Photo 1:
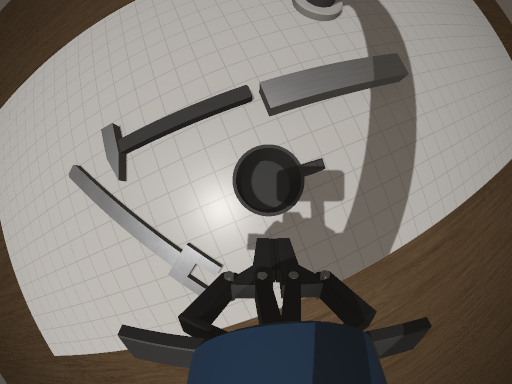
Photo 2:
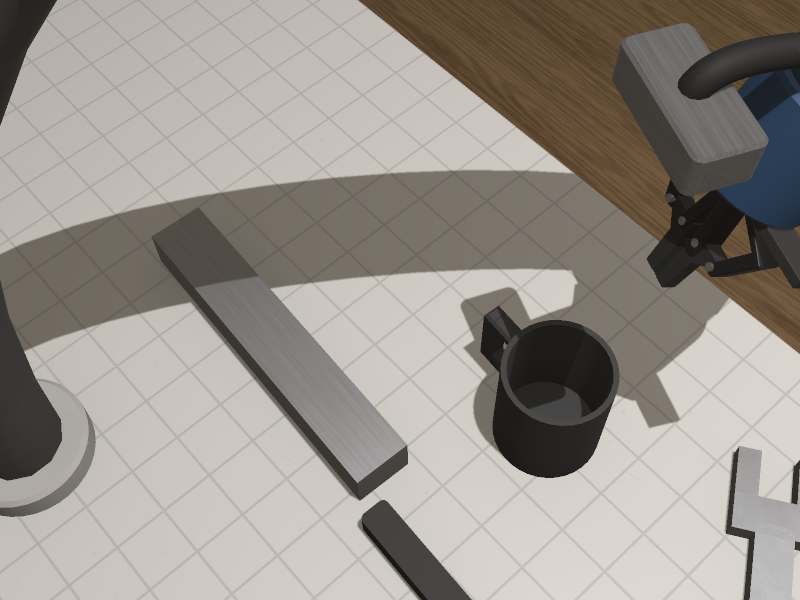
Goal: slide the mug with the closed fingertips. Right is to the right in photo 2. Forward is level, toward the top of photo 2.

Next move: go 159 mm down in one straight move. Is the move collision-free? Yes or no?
Yes
